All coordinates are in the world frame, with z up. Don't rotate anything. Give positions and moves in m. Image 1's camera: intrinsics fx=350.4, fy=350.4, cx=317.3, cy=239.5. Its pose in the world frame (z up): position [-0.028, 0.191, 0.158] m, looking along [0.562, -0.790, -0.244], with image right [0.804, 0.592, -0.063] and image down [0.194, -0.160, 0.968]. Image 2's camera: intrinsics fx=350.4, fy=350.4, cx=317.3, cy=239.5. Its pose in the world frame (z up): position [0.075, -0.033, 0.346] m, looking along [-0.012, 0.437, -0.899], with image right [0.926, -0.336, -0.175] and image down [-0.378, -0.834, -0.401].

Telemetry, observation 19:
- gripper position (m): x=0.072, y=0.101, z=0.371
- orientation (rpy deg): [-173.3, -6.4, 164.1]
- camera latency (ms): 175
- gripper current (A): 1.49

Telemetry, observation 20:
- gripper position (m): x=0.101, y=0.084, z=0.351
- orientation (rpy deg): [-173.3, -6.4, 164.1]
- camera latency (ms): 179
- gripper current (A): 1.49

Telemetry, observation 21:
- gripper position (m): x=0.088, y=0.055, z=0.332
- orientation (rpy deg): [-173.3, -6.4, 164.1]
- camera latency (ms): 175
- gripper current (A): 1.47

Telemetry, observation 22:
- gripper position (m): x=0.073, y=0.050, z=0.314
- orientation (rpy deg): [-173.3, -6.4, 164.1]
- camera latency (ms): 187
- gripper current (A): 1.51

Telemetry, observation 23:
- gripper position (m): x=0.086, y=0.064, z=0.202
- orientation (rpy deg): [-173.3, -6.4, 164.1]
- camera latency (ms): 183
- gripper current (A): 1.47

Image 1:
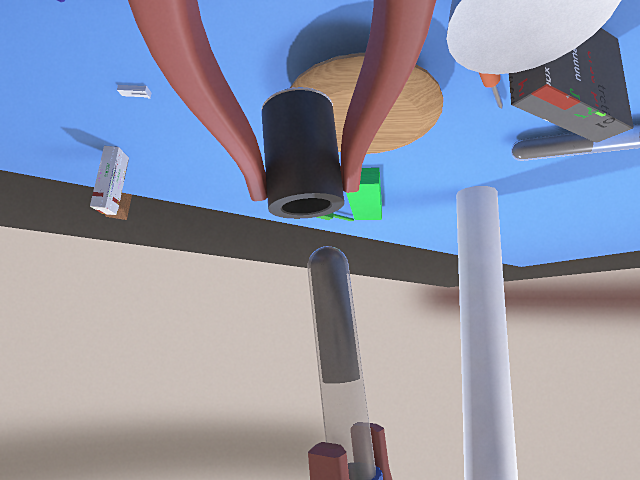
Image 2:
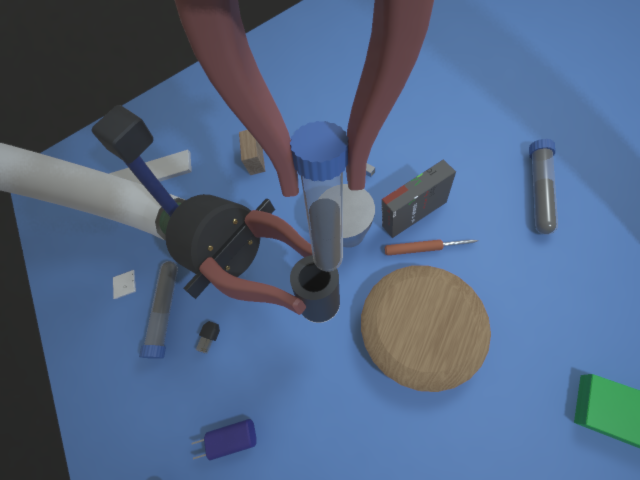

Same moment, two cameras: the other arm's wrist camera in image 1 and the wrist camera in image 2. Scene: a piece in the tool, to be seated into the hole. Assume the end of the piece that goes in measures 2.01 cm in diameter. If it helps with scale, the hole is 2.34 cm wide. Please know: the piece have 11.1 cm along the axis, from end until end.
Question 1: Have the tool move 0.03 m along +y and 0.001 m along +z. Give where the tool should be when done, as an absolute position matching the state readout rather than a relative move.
x=0.086, y=0.094, z=0.203
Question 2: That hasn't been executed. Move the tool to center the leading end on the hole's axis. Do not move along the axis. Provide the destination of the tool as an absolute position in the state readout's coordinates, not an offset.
x=0.075, y=0.067, z=0.203
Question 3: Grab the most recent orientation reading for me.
[-173.3, -6.4, 164.1]
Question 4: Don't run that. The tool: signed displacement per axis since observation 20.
x=-0.015, y=-0.020, z=-0.149
